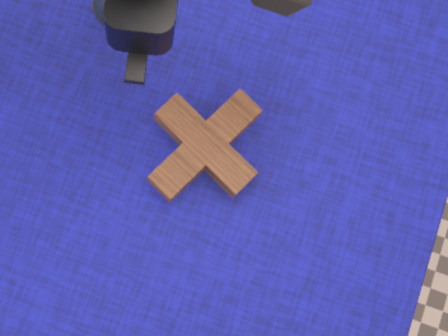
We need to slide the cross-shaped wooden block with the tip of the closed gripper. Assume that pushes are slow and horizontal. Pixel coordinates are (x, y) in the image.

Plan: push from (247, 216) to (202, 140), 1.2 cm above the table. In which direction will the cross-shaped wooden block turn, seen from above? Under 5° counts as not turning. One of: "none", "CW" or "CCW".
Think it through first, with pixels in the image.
In the image, it goes mostly up.
The center of mass is at (204, 145).
The push's line passes through the center of mass.
Pushing up, through the center of mass, slides it with almost no turn.
Answer: none
